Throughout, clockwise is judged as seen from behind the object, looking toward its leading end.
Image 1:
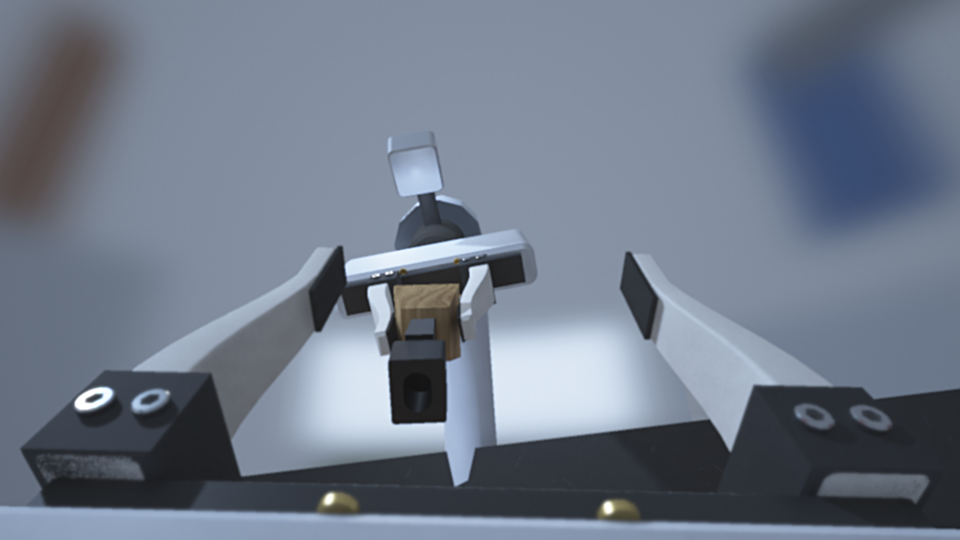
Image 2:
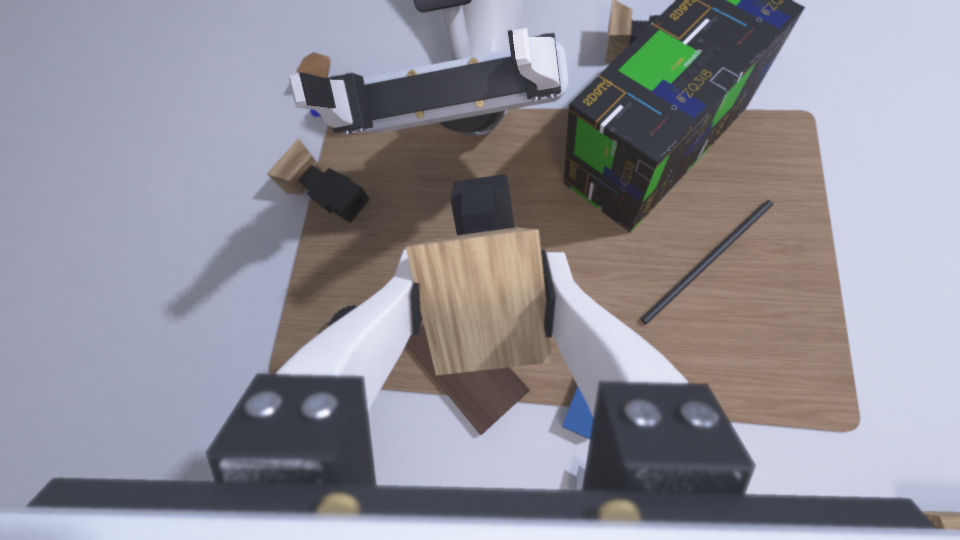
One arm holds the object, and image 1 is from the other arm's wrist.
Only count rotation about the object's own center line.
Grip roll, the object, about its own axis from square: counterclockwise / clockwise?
Counterclockwise
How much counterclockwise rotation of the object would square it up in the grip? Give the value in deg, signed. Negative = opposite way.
-9
